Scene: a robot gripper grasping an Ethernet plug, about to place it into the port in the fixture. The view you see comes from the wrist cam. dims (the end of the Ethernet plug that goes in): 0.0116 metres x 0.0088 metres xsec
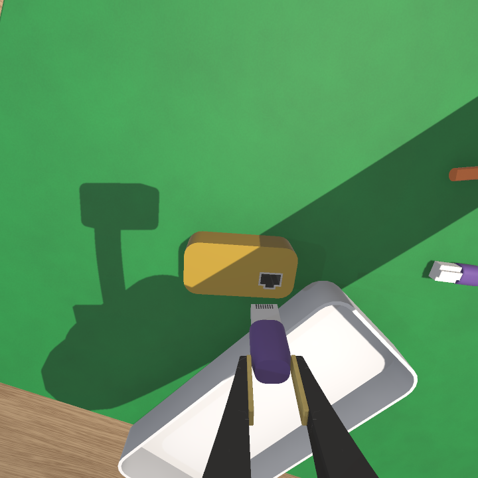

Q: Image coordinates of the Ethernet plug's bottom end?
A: [263, 310]
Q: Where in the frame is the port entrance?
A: [270, 279]
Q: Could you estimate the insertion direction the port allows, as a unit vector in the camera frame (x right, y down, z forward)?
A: [-0.04, -0.35, 0.94]
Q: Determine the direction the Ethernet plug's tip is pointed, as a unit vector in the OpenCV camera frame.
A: [0.00, -0.33, 0.94]
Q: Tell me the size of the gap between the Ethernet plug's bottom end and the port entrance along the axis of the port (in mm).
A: 44.3
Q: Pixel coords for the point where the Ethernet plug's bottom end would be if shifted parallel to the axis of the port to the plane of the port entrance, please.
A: [254, 266]
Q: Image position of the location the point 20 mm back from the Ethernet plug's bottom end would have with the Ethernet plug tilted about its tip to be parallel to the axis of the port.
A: [270, 340]
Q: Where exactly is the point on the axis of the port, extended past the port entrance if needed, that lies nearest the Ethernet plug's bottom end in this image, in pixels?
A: [284, 326]
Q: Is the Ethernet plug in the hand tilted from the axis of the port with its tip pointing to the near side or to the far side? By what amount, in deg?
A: 2 degrees to the far side
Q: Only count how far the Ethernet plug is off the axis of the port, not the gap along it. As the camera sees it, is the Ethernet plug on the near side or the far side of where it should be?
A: the near side
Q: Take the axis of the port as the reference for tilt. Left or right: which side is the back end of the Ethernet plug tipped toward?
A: Left
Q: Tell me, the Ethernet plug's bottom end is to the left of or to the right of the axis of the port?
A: left
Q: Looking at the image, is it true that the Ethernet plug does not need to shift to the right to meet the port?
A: No
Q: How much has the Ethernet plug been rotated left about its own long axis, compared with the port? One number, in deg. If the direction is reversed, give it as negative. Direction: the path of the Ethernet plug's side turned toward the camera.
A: 5
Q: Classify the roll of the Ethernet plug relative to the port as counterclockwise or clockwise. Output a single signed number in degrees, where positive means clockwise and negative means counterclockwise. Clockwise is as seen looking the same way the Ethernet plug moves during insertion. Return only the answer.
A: -5
